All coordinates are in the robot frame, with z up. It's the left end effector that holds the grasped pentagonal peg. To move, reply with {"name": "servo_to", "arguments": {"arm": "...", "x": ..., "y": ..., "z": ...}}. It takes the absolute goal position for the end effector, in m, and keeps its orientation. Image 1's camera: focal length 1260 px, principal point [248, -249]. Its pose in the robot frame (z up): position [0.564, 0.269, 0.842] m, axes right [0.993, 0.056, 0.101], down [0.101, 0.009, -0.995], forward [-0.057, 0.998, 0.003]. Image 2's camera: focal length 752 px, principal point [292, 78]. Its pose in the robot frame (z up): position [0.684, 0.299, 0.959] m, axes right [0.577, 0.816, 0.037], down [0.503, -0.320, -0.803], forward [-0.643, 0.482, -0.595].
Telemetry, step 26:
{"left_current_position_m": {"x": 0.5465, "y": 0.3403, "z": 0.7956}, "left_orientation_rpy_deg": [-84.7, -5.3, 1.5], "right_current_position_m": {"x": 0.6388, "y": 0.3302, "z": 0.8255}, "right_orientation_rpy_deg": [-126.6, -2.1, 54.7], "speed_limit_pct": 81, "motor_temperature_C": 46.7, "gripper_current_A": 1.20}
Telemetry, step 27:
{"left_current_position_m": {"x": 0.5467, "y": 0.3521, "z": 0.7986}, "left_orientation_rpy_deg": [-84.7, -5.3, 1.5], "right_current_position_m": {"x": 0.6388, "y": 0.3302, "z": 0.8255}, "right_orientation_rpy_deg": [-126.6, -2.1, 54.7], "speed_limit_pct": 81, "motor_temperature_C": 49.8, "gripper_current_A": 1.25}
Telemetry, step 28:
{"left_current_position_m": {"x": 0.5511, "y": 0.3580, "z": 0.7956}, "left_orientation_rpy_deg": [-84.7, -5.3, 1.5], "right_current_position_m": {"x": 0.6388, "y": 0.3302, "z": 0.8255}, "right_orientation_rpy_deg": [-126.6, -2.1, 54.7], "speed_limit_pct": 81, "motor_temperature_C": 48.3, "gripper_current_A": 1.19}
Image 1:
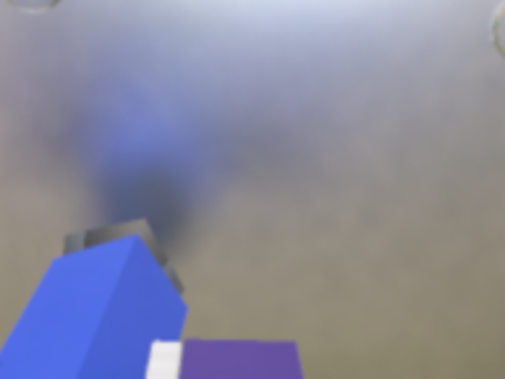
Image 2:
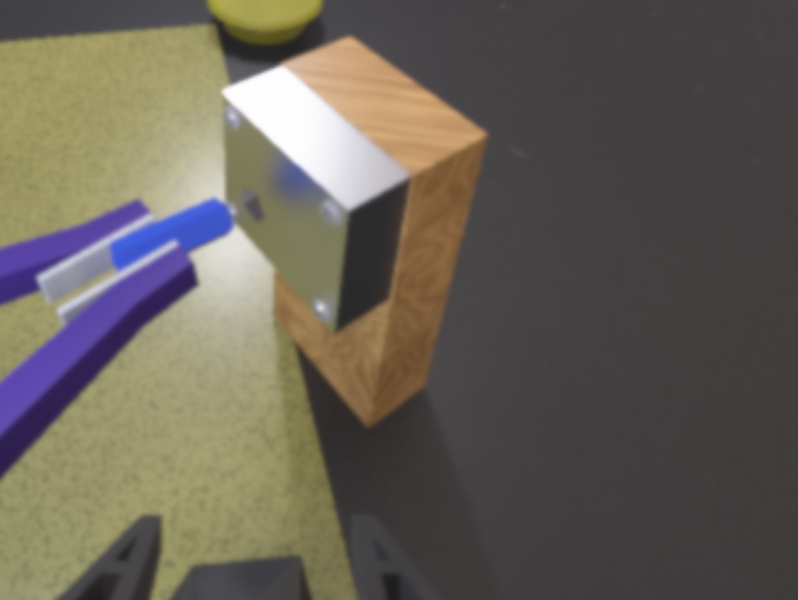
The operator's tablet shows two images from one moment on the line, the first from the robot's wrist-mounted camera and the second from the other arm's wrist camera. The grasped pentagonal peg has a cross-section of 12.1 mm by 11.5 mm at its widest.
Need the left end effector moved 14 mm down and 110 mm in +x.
{"name": "servo_to", "arguments": {"arm": "left", "x": 0.6611, "y": 0.3580, "z": 0.7816}}
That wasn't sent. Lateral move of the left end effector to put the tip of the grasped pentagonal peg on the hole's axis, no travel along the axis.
{"name": "servo_to", "arguments": {"arm": "left", "x": 0.5501, "y": 0.3580, "z": 0.7929}}
